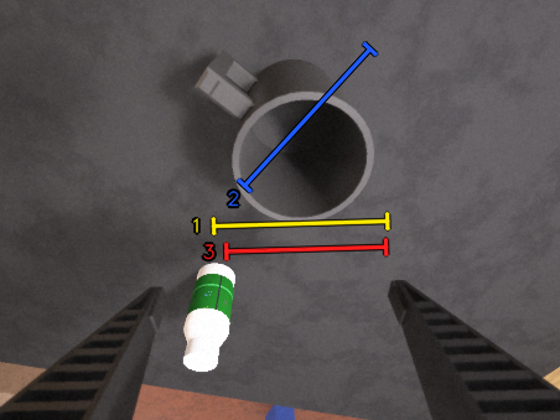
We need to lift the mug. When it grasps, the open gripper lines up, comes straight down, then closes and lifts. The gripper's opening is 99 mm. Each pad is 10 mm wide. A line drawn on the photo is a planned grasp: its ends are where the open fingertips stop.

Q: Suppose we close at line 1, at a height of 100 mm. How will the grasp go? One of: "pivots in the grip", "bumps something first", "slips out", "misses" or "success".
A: misses
